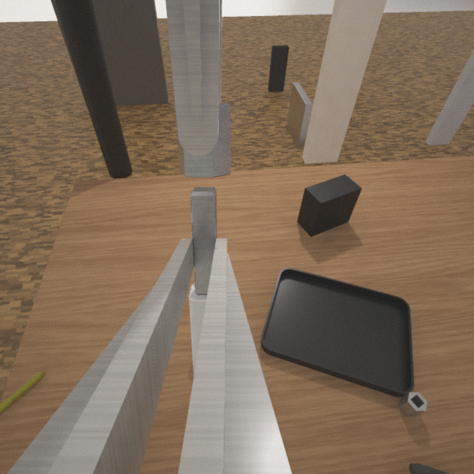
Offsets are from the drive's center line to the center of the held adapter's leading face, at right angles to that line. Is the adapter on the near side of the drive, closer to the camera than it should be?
No
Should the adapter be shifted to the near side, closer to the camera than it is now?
Yes
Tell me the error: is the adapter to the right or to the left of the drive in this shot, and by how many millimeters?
To the right, 0.7 millimeters
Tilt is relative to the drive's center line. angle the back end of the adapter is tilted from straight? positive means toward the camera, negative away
-3°
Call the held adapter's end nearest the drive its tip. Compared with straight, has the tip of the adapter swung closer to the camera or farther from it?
closer
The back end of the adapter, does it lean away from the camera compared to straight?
Yes
